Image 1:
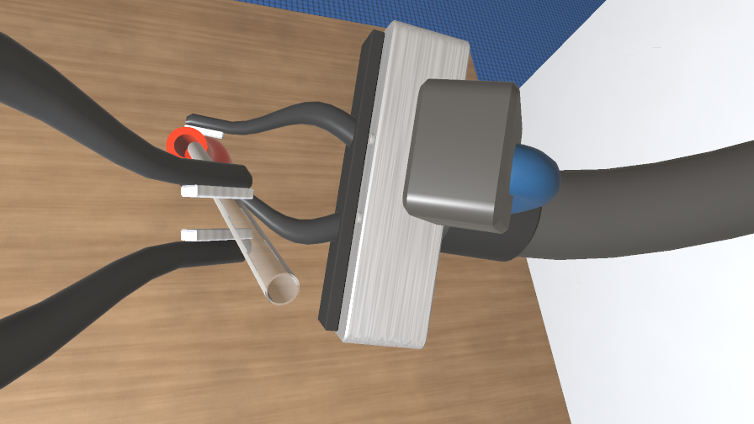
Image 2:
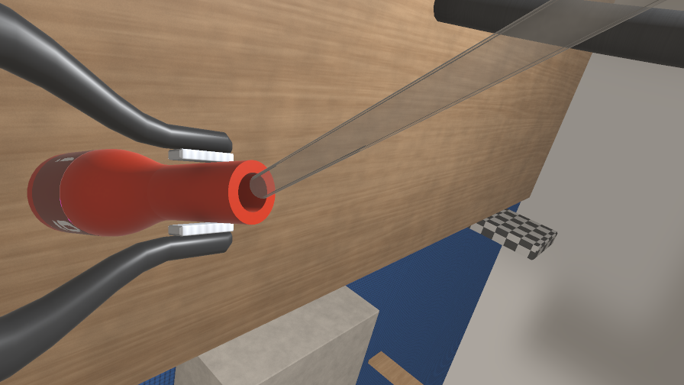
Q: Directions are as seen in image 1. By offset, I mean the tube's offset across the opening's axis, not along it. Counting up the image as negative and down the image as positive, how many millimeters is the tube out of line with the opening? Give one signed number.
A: +1.9 mm
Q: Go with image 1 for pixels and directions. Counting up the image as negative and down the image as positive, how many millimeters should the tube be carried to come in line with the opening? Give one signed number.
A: -1.9 mm
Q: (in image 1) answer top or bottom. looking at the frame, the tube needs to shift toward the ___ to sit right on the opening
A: top
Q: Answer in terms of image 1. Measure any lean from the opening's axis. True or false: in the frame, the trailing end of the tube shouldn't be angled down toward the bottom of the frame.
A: True
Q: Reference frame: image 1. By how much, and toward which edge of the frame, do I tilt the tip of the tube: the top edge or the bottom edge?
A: 17° toward the bottom edge
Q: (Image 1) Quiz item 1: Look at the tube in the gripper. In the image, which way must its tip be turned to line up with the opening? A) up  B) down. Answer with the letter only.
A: B
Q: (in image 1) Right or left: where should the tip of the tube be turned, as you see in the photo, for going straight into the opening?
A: right
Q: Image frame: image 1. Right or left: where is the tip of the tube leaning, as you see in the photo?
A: left
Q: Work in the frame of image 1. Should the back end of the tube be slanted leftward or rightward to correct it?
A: It should be slanted leftward.
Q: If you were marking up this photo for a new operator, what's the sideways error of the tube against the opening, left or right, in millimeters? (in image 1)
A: Right, 3.8 mm
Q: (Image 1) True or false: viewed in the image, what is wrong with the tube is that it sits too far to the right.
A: True
